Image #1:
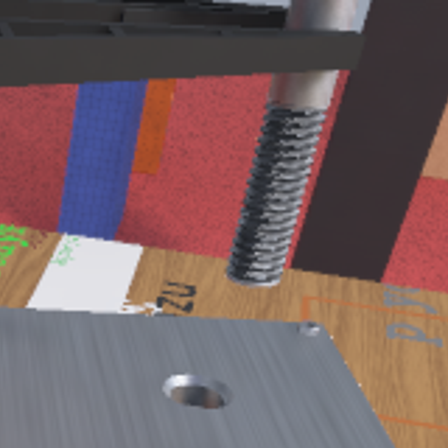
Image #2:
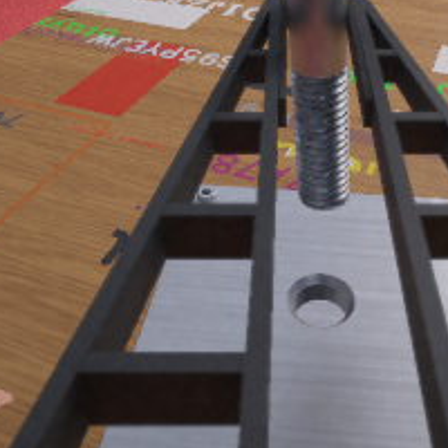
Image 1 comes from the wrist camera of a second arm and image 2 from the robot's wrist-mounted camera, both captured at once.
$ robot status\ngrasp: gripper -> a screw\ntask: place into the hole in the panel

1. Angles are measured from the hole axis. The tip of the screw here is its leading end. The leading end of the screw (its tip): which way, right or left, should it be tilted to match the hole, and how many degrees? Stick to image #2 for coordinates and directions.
Left, 3°
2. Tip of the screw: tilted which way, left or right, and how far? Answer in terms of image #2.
3° to the right
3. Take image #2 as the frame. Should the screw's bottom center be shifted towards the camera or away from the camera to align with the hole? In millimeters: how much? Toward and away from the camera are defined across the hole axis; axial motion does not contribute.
Towards, 5.0 mm
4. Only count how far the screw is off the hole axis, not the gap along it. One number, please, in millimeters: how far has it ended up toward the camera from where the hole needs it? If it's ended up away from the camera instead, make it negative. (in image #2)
-5.0 mm
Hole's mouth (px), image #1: (198, 391)
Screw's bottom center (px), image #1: (251, 278)
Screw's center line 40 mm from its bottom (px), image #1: (307, 62)
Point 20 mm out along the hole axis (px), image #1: (220, 307)
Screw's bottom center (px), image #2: (323, 194)
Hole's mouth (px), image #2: (321, 299)
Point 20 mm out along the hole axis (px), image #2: (322, 233)
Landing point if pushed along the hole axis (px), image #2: (321, 283)
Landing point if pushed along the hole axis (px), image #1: (219, 392)
